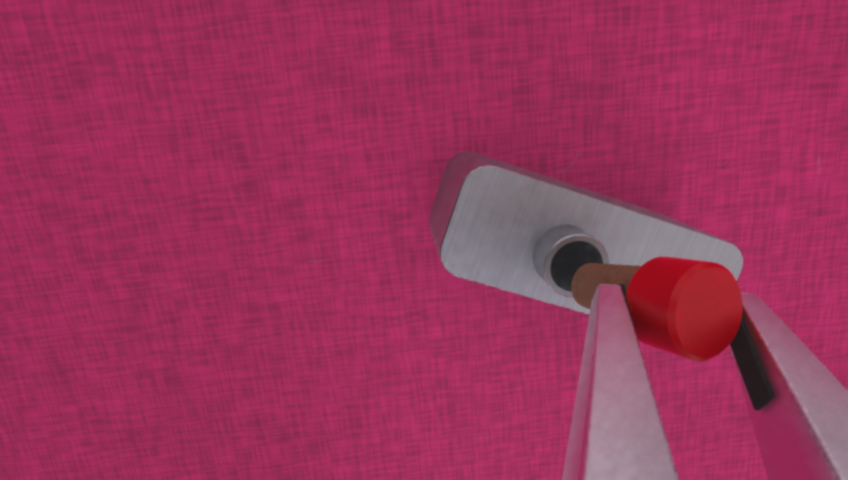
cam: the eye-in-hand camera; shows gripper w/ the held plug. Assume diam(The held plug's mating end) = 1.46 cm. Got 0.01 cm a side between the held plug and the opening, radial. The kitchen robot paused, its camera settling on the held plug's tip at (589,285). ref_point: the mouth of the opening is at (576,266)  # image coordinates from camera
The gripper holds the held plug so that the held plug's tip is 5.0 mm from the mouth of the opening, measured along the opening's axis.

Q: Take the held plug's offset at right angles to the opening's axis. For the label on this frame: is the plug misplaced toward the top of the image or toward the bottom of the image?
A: Bottom
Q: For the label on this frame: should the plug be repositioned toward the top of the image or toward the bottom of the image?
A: Top
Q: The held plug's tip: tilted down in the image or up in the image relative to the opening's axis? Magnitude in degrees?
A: Down, 11°
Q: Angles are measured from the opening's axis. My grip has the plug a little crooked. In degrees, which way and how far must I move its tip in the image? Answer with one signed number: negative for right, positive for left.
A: -17°
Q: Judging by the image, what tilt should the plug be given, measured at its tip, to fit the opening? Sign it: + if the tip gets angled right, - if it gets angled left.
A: 17°
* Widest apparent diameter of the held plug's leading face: 45 px
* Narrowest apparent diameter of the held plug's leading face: 36 px
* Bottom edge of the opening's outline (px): (574,291)
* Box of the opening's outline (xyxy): [550, 241, 602, 291]
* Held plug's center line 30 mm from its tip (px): (683,306)
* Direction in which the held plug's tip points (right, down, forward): [-0.35, -0.07, 0.93]
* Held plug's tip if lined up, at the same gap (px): (583,272)
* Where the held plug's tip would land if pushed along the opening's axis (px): (582,278)
